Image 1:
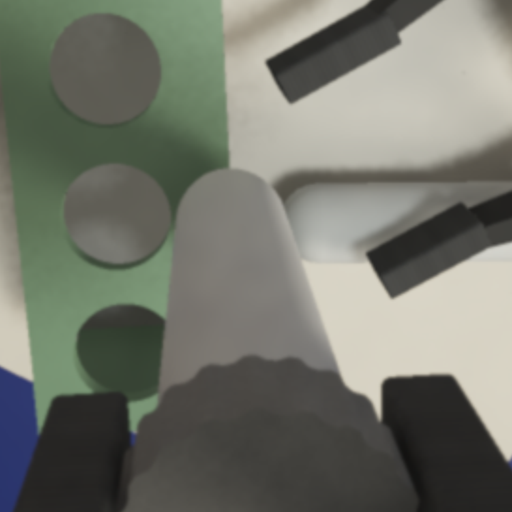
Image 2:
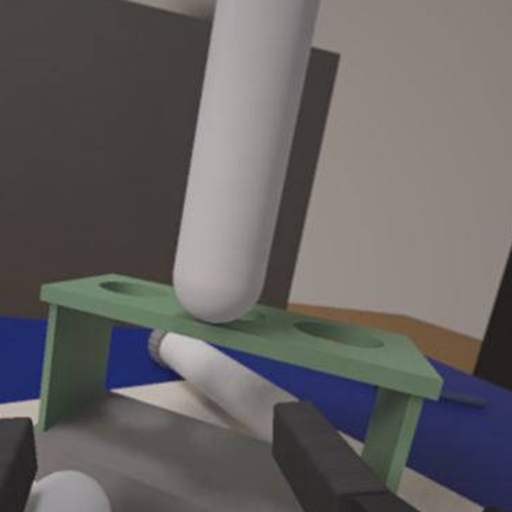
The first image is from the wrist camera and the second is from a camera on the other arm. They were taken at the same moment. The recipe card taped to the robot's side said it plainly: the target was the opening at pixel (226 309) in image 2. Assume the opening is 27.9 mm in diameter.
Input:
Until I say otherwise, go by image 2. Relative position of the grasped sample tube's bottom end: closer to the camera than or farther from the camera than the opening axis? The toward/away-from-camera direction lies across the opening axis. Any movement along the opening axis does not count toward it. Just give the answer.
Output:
closer
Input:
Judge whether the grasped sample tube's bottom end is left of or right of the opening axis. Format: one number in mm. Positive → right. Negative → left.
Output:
-4.4
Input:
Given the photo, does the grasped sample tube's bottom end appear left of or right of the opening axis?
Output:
left
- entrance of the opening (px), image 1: [115, 217]
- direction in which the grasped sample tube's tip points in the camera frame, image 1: [-0.03, -0.22, 0.98]
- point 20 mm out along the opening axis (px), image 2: [236, 254]
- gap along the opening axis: 1.3 mm
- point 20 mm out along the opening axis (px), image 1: [106, 243]
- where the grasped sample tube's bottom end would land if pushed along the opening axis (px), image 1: [228, 206]
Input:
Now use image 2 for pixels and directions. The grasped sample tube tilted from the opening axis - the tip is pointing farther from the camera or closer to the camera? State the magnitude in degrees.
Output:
0.0°
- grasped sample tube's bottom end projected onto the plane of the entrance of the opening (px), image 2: [209, 324]
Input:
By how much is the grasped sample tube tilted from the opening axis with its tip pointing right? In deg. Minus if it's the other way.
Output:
0.0
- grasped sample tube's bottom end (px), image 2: [210, 320]
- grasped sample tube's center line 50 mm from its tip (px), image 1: [237, 280]
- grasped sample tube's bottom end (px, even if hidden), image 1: [229, 208]
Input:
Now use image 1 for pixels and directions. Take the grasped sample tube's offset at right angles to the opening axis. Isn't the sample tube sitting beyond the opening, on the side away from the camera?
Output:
No
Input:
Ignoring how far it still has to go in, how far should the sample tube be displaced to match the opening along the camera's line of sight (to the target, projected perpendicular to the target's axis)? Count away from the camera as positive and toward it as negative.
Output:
+6.3 mm
